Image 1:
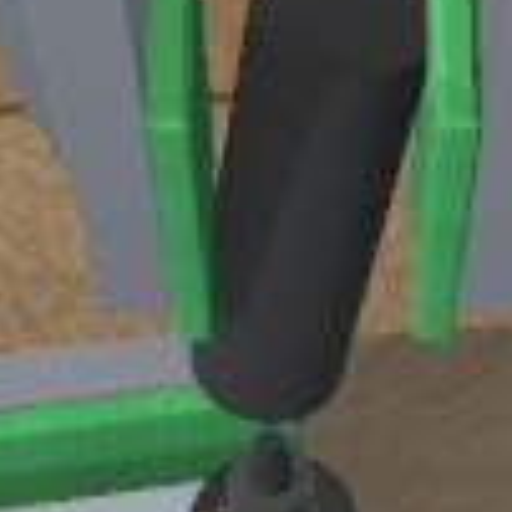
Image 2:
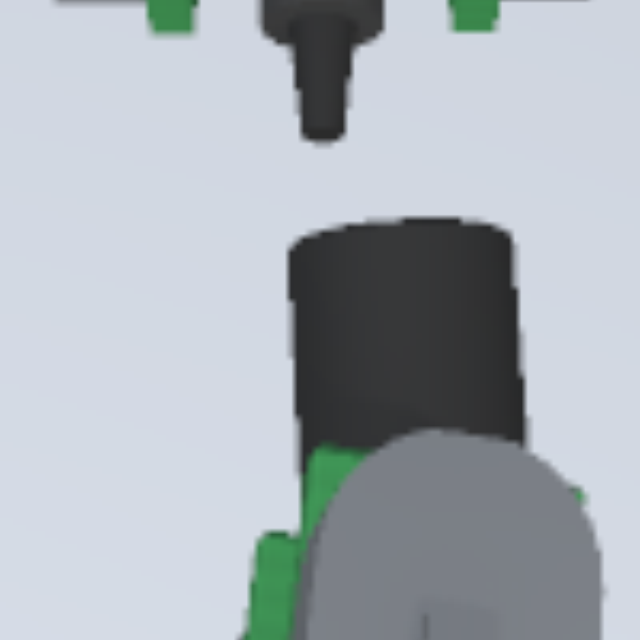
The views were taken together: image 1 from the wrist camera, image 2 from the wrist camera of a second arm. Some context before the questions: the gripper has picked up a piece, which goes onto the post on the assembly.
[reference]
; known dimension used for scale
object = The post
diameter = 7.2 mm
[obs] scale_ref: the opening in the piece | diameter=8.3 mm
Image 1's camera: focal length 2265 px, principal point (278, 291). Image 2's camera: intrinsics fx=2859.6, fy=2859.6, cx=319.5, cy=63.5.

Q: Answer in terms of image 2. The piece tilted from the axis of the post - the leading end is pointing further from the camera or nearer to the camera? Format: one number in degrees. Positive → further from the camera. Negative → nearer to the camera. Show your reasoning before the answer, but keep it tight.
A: If it were straight, the piece would be seen about 70° from end-on
It's seen about 79° from end-on
Its tail end leans 79 - 70 = 9° further from the camera, so its leading end points nearer to the camera
Final answer: -9

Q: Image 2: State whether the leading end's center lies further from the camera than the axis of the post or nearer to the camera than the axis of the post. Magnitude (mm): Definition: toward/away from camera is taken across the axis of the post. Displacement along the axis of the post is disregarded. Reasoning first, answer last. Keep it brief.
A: Image 2: leading end at (399, 241), post at (322, 135)
Image 1: leading end at (266, 358), post at (269, 440)
Let g be the gap along the axis, d the offset away from image 2's camera, and s the offset to the right in image 2
s ≈ 3.9 mm
In image 2 it looks 5.4 mm out along the axis: 0.92 g + 0.38 d - 0.01 s = 5.4
In image 1 it looks 0.0 mm across the axis (right is positive): 0.99 d - 0.14 s = 0.0
Solving: g = 5.7 mm, d = 0.6 mm
Final answer: Further, 0.6 mm

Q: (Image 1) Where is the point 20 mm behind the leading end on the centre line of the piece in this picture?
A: (302, 196)

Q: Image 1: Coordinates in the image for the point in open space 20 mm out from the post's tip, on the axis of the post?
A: (264, 308)

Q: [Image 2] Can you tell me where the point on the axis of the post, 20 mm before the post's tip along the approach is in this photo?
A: (324, 517)

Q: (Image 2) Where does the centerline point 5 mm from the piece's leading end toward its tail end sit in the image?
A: (405, 338)

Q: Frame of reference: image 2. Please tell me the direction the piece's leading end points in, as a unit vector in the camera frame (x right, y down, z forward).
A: [-0.06, -0.96, 0.26]

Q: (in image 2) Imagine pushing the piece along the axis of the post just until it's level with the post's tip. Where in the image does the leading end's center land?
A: (398, 138)

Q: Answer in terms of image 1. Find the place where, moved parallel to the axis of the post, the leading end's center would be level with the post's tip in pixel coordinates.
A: (267, 393)

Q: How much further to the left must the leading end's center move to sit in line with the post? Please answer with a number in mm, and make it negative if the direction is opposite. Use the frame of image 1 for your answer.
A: 0.0
